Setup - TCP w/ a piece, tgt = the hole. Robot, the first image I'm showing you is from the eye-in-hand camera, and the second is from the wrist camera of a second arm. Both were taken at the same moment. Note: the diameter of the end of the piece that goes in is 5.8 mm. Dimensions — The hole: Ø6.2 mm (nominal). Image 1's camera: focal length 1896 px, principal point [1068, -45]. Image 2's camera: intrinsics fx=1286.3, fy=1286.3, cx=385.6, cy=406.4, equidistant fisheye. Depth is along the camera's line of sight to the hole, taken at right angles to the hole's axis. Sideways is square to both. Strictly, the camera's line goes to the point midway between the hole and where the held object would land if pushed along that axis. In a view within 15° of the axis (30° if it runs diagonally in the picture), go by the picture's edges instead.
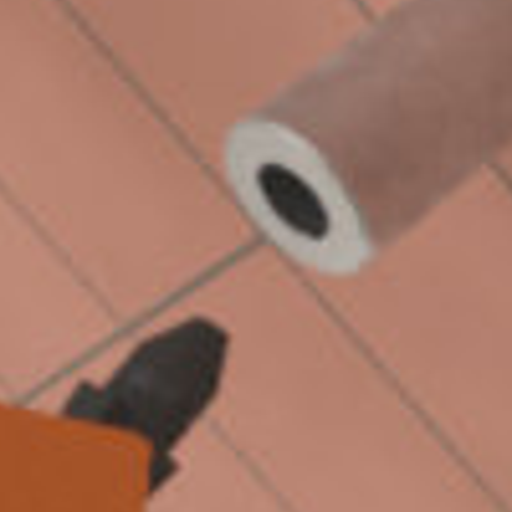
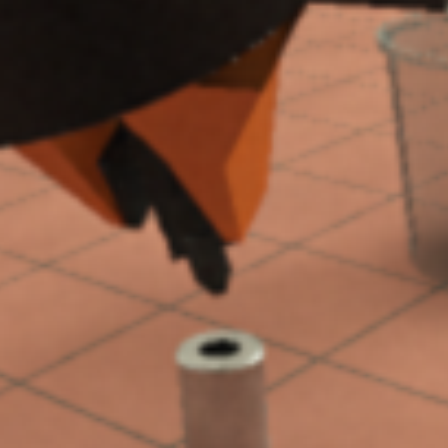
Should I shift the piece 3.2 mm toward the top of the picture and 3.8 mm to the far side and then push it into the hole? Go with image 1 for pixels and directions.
Not yet. Tilt the piece's back end 11.8° toward the top of the picture and 8.4° to the near side, pivoting on its leading end. Then make that move, and slide it straight in.
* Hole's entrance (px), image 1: [293, 201]
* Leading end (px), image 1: [212, 328]
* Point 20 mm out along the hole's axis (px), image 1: [50, 392]
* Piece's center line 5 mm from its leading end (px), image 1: [158, 392]
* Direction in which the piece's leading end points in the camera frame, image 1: [0.41, -0.70, 0.59]
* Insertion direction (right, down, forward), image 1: [0.46, -0.50, 0.73]
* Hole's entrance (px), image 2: [219, 348]
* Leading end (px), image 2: [219, 292]
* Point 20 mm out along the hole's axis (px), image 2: [210, 226]
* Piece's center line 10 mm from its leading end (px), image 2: [198, 232]
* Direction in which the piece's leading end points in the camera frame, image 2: [0.24, 0.80, 0.55]
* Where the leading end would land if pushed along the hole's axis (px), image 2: [224, 363]
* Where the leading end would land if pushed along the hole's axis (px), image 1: [344, 219]
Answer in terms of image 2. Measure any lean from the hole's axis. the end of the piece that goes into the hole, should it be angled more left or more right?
left
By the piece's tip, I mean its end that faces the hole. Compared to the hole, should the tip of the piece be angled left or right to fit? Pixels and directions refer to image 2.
Left.
